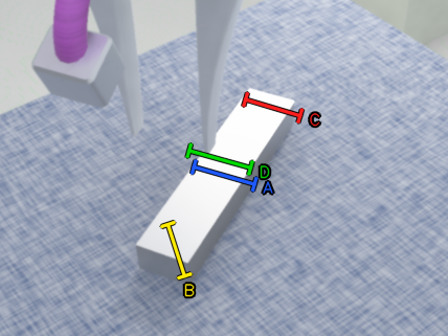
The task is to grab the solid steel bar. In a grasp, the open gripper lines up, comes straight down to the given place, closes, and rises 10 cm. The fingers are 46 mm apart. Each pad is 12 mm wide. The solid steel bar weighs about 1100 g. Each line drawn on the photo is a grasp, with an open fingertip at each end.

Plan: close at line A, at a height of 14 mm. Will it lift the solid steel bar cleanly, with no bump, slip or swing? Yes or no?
Yes
